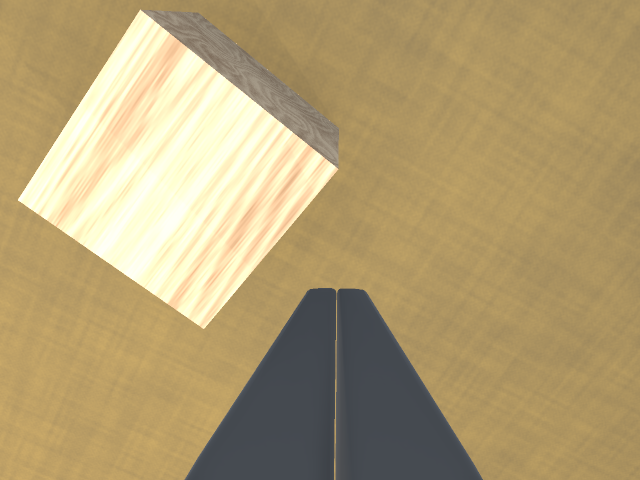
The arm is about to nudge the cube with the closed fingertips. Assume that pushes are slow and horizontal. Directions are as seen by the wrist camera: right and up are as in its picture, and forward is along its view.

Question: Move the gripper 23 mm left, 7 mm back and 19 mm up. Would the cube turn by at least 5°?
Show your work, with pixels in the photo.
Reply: The push goes from (336, 297) to (225, 207).
In the photo, it goes mostly left.
The center of mass is at (200, 159). Projected to the push's height, it's at (182, 178).
The push's line passes through the center of mass.
Pushing left, through the center of mass, slides it with almost no turn.
Answer: No

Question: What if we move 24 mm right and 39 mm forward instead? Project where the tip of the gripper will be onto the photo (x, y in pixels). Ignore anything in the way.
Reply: (415, 284)

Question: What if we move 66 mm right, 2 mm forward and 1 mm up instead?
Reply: (629, 290)

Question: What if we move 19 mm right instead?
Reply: (424, 297)

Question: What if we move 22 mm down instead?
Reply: (336, 394)

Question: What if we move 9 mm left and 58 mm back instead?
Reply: (275, 343)
